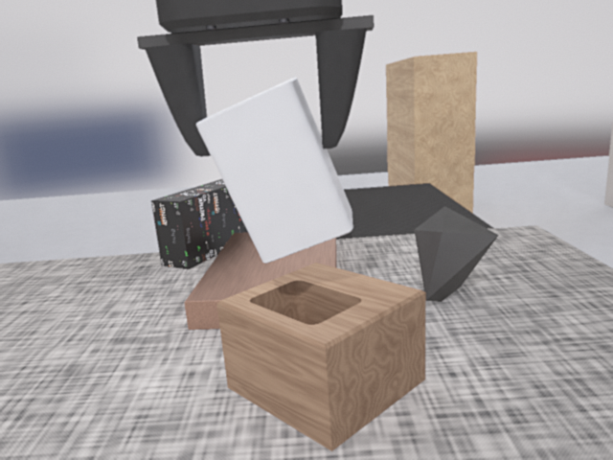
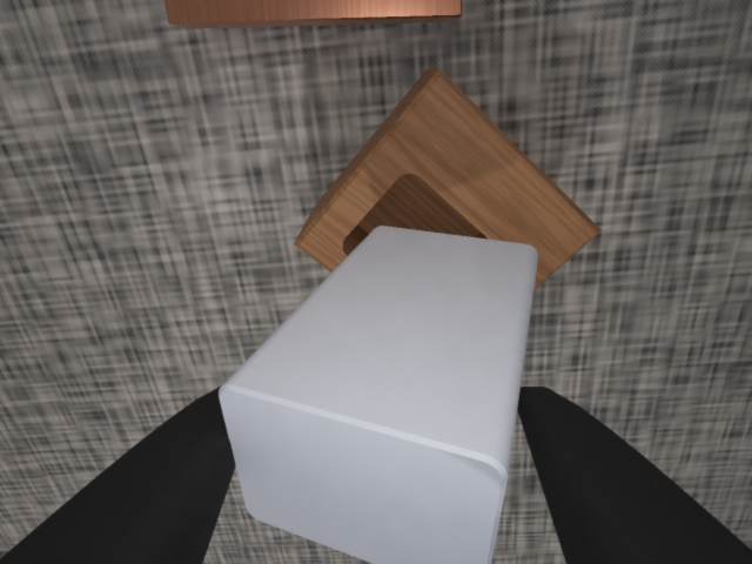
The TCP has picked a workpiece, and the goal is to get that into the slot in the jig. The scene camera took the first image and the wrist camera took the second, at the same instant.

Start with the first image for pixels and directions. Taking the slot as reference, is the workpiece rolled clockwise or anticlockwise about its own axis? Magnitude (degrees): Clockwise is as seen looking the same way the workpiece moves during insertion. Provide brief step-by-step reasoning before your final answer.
Across its tip, its midline runs from [268, 251] to [351, 219]
Matched to the slot, that would run from [281, 237] to [341, 234]
So it's rolled about 41° anticlockwise
Answer: Anticlockwise, 41°
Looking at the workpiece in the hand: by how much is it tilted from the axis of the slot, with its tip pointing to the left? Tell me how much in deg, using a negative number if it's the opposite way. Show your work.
Tip at [309, 236]
50 mm back along its center line: [272, 153]
If it were straight, that would be at [303, 145]
The difference has a component of 31.1 px to the left
At about 1.89 px/mm, that's 31.1 / 1.89 = 16.5 mm
Its back end leans asin(16.5 / 50) = 19° that way, so its tip points to the right
Answer: -19
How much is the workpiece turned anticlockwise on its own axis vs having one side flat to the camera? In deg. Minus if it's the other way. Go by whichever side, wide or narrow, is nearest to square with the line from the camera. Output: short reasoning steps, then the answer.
Across its tip, its midline runs from [268, 251] to [351, 219]
Square to the camera, that would run from [268, 254] to [350, 217]
So it's rolled about 11° clockwise
Answer: -11
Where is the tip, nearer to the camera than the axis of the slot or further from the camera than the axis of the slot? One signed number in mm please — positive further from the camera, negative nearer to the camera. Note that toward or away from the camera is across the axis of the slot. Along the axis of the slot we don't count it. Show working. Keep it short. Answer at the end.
The first image: tip at [309, 236], slot at [304, 300]
The second image: tip at [447, 288], slot at [423, 253]
Let g be the gap along the axis, d the offset away from the first image's camera, and s the offset to the right in the first image
s ≈ 5.4 mm
In the first image it looks 35.3 mm out along the axis: 0.92 g + 0.4 d = 35.3
In the second image it looks 12.7 mm out along the axis: 0.38 g - 0.92 d + 0.1 s = 12.7
Solving: g = 37.4 mm, d = 2.2 mm
Answer: 2.2
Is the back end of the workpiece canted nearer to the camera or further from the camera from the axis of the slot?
Nearer
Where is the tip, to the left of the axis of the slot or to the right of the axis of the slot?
Right
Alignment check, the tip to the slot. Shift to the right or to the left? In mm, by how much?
Left, 5.4 mm
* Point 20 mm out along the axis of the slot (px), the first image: [302, 267]
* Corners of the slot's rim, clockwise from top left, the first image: [245, 300], [297, 278], [365, 299], [313, 327]
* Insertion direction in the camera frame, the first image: [0.07, 0.96, 0.29]
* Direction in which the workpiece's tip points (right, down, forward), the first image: [0.40, 0.87, 0.30]
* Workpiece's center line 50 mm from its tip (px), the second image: [400, 388]
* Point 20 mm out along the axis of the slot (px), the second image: [427, 273]
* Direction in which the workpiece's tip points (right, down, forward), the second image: [0.35, -0.46, 0.82]
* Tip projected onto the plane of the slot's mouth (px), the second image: [436, 247]
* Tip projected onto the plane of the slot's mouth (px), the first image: [313, 298]
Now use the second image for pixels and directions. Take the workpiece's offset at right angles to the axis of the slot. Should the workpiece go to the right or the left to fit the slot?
It should go to the left.
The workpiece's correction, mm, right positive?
-5.6 mm
